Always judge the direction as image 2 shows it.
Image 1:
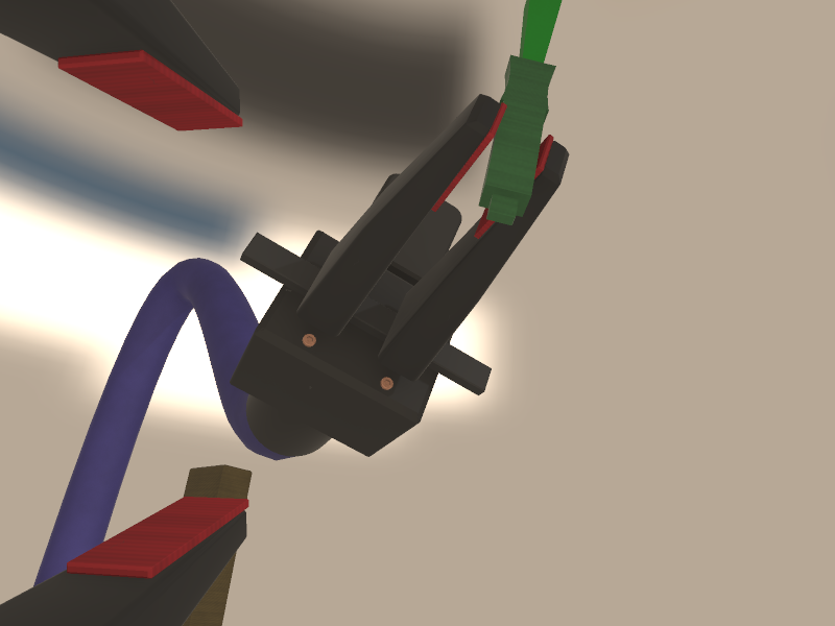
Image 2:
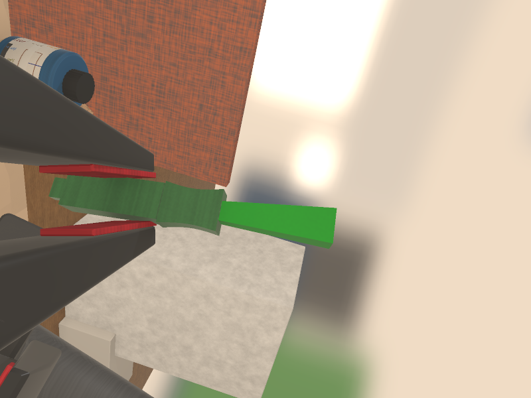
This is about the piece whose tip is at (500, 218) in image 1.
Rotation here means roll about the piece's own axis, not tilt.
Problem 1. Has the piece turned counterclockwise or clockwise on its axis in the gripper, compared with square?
Clockwise
